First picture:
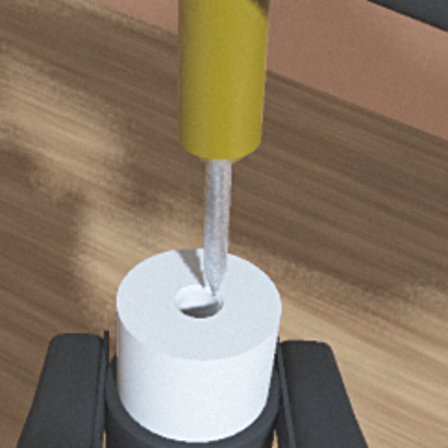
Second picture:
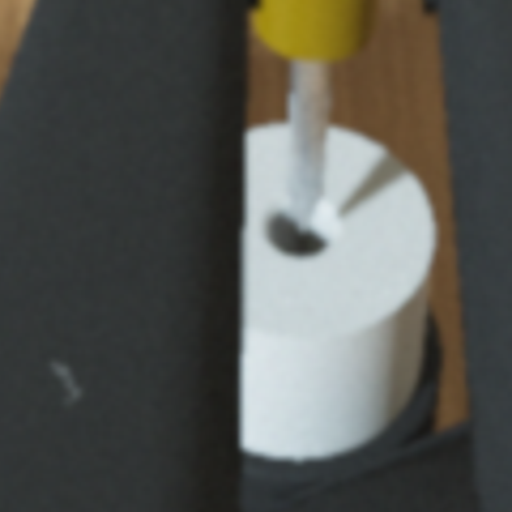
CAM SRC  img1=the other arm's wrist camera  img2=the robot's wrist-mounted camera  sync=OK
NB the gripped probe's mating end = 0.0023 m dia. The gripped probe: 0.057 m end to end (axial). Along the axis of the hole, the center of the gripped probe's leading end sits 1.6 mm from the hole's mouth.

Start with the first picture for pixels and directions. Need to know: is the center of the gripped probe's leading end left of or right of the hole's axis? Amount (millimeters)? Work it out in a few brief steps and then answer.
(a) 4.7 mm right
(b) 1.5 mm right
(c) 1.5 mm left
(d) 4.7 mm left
Tip at (214, 295), hole at (198, 301)
Gap along the axis ≈ 1.6 mm
Pushed straight in, it lands at (213, 307)
Its miss has a component of 14.6 px right
Scale that way ≈ 9.84 px/mm
Offset = 14.6 / 9.84 = 1.5 mm
Final answer: b
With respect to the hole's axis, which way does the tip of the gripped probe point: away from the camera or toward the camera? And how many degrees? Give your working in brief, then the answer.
Tip at (214, 295)
20 mm back along its center line: (220, 116)
If it were straight, that would be at (230, 120)
The difference has a component of 4.1 px away from the camera
At about 6.36 px/mm, that's 4.1 / 6.36 = 0.6 mm
Its back end leans asin(0.6 / 20) = 2° that way, so its tip points toward the camera
Final answer: 2° toward
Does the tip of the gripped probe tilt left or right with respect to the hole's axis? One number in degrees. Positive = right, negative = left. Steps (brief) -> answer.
Tip at (214, 295)
20 mm back along its center line: (220, 116)
If it were straight, that would be at (230, 120)
The difference has a component of 10.0 px left
At about 11.74 px/mm, that's 10.0 / 11.74 = 0.9 mm
Its back end leans asin(0.9 / 20) = 3° that way, so its tip points right
Final answer: 3
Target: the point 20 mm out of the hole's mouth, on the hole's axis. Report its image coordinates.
(211, 131)
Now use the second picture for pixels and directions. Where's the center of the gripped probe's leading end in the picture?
(302, 230)
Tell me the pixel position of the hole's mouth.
(301, 226)
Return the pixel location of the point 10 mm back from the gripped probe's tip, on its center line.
(309, 116)
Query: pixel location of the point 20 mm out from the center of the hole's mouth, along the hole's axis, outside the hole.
(311, 4)
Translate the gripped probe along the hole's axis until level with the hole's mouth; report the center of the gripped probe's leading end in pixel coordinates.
(301, 247)
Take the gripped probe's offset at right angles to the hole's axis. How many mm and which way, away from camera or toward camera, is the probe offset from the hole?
1.6 mm toward the camera.
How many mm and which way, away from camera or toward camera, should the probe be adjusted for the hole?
1.6 mm away from the camera.
